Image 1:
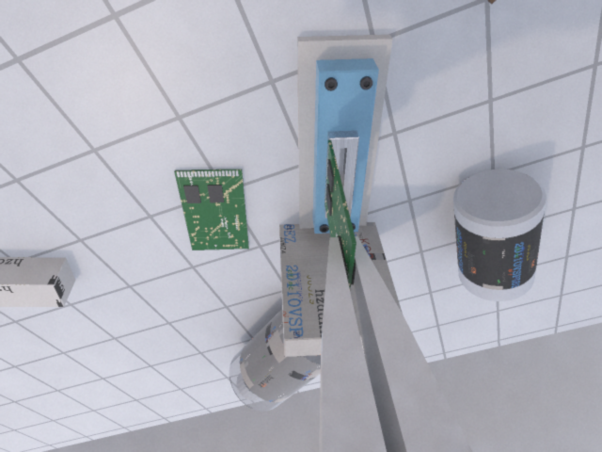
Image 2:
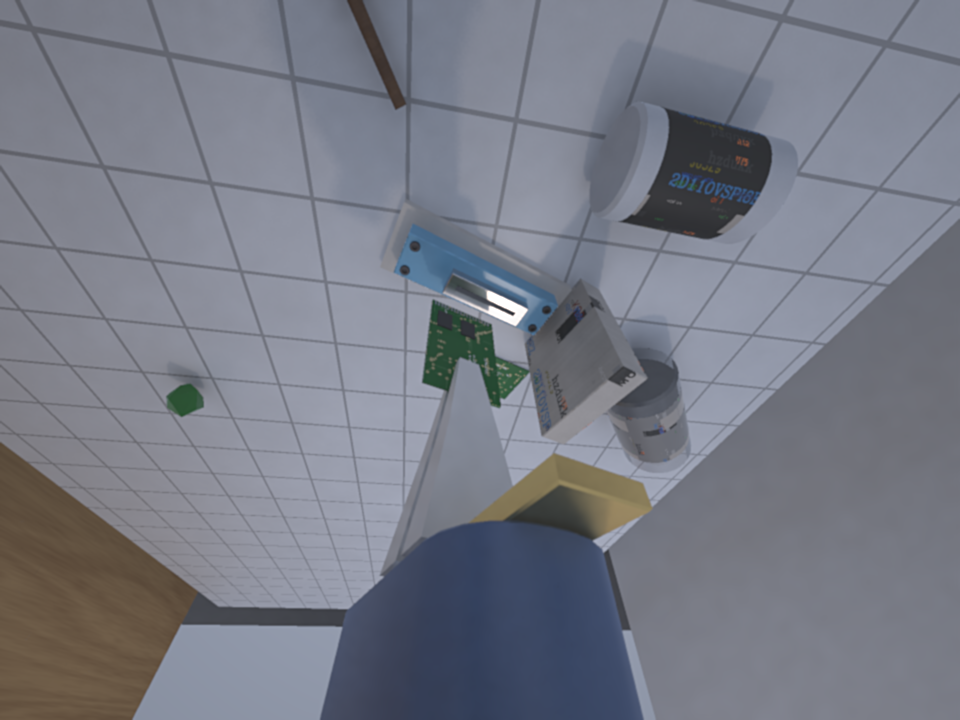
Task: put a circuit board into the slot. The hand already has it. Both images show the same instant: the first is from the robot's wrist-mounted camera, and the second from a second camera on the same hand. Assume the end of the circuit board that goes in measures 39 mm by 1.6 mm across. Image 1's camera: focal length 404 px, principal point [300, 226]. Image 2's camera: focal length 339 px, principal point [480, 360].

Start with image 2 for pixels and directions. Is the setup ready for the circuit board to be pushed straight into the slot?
No. Shift the circuit board 14 mm right and 2 mm to the near side. Then guide it straight in.
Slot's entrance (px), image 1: [341, 181]
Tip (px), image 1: [327, 173]
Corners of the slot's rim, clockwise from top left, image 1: [340, 148], [347, 147], [341, 210], [335, 210]
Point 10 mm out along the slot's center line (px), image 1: [343, 193]
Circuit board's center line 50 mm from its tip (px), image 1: [343, 247]
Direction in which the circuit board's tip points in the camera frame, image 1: [-0.08, -0.69, 0.72]
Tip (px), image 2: [462, 312]
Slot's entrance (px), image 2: [486, 301]
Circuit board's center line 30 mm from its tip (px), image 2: [462, 344]
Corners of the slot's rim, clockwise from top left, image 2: [457, 285], [516, 312], [513, 316], [454, 290]
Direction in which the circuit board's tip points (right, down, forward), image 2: [-0.04, -0.66, 0.75]
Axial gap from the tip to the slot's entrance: 9 mm
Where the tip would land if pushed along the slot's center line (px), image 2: [463, 304]
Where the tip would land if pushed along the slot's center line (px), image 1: [325, 163]

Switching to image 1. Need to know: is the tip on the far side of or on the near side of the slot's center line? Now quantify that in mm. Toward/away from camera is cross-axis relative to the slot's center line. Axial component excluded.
Near side, 13 mm
